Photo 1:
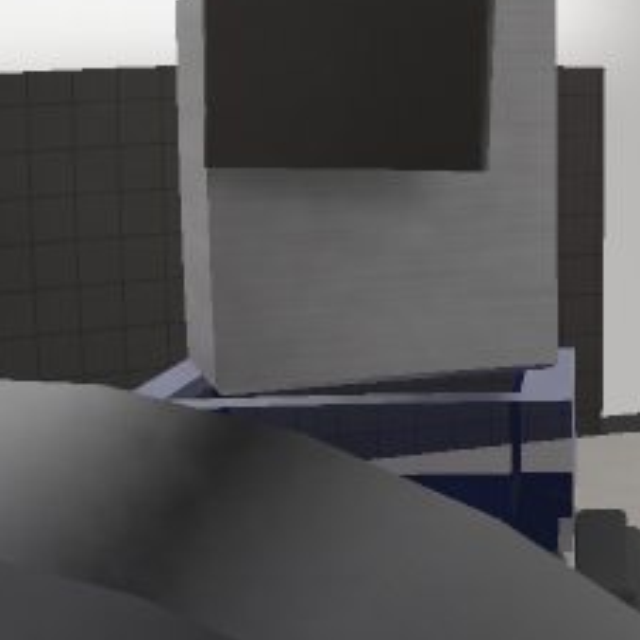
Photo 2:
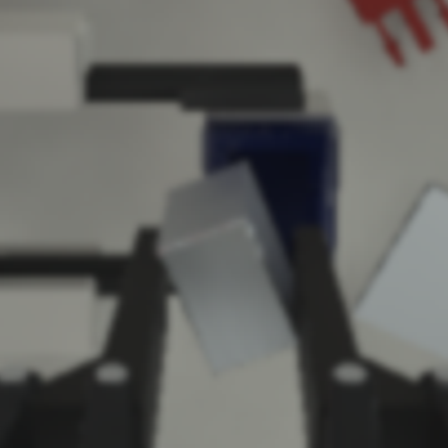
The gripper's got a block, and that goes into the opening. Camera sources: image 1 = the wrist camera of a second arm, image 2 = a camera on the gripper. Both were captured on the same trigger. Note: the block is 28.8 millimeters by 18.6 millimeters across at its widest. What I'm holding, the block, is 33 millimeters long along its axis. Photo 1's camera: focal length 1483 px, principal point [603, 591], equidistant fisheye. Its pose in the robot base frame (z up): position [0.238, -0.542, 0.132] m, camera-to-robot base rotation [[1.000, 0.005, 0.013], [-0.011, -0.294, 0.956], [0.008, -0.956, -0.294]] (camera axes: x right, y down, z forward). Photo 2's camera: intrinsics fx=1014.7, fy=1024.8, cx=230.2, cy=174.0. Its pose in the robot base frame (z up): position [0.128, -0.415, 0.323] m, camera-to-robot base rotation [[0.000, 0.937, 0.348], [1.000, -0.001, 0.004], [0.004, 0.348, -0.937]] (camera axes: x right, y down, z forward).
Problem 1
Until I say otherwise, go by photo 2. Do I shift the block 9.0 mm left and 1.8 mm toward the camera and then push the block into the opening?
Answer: Not yet. That move goes the wrong way. Twist the block 21.9° clockwise, as seen from its tail end. Move the block 9.0 mm right and 1.8 mm toward the camera. Then push it straight in.
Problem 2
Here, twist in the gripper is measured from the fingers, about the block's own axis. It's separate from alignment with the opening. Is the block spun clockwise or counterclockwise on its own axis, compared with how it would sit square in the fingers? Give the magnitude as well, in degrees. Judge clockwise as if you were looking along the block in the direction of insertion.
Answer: Counterclockwise, 21.9°
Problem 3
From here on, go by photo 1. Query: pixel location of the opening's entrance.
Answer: [356, 375]
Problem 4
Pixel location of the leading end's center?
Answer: [365, 365]
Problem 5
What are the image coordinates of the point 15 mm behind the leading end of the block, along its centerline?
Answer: [360, 192]
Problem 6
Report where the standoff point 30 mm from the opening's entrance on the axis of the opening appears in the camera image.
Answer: [346, 52]
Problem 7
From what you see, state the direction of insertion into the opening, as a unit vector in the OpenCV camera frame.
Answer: [0.01, 0.95, 0.30]
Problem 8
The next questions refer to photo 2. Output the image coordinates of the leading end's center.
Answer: [231, 231]
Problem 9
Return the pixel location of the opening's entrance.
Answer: [270, 218]
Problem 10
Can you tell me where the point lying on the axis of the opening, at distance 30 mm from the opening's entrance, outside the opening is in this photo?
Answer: [275, 275]
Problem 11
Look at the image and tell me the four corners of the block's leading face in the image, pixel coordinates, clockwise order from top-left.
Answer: [171, 190], [244, 163], [289, 270], [218, 296]
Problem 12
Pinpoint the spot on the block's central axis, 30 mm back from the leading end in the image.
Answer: [229, 291]
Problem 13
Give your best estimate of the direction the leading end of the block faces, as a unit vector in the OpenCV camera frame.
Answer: [0.01, -0.34, 0.94]
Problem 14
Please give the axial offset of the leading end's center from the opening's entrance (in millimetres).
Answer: 2.3 mm
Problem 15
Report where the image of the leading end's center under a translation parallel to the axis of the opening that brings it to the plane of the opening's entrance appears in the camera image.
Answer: [231, 227]
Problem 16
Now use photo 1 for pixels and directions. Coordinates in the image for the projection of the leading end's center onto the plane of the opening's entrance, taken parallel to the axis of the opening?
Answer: [366, 391]
